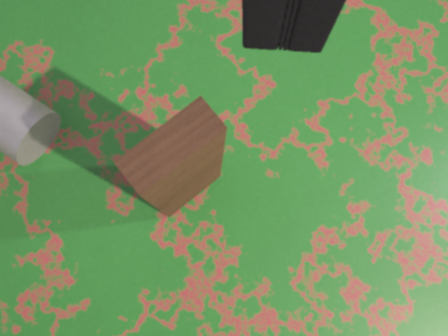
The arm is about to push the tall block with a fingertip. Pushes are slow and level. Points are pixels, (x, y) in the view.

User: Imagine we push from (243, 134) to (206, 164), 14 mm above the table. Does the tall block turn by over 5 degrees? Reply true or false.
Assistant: false

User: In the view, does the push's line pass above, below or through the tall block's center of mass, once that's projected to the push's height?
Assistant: Through it
